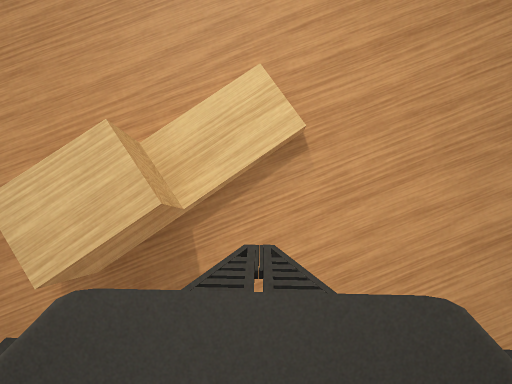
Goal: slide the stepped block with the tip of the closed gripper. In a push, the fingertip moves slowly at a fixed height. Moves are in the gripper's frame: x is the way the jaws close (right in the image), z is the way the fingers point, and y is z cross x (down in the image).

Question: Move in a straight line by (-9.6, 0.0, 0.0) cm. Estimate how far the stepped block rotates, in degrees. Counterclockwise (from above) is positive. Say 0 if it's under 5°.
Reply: -17

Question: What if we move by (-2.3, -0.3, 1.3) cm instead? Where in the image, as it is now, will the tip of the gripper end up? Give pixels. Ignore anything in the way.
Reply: (208, 228)

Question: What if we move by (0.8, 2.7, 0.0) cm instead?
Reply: (276, 304)

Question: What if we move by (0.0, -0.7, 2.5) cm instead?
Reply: (259, 210)

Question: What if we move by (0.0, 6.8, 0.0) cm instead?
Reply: (257, 373)
